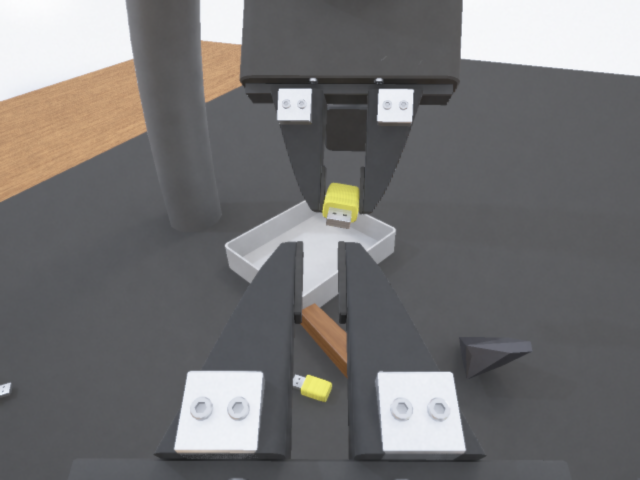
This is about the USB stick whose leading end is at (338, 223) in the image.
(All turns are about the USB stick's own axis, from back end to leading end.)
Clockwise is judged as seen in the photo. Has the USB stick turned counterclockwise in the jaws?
no
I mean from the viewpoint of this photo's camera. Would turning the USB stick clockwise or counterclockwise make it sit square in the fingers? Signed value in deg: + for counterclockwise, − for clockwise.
9
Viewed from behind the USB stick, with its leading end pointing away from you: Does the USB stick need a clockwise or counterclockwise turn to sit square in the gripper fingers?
clockwise
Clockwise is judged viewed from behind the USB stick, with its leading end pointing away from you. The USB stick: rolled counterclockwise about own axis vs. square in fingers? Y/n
yes
